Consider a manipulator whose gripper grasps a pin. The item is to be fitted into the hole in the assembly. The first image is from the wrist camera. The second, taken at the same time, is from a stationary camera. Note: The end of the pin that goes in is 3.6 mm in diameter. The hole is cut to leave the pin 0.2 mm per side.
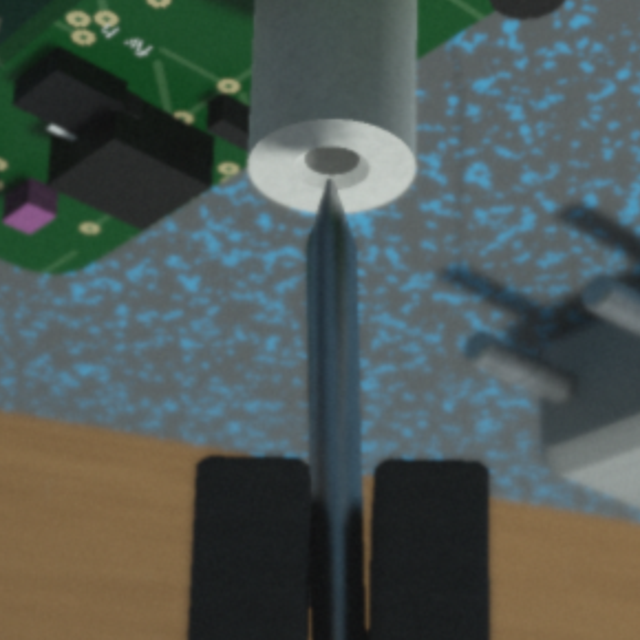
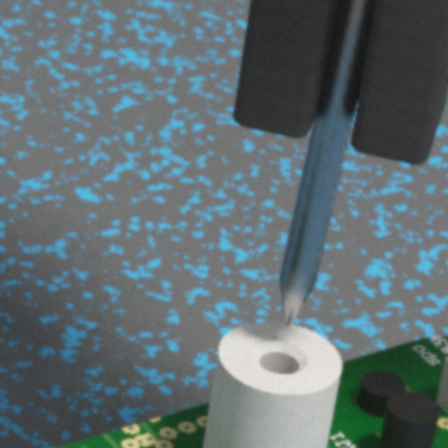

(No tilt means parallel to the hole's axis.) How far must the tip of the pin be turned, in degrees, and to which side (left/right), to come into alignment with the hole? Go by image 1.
2 degrees, right
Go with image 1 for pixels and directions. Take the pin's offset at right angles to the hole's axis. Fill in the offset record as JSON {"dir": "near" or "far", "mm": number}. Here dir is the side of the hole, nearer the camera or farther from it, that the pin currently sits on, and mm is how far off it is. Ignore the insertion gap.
{"dir": "near", "mm": 2.1}
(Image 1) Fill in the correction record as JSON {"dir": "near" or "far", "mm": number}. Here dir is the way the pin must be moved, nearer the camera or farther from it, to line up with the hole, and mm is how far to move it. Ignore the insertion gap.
{"dir": "far", "mm": 2.1}
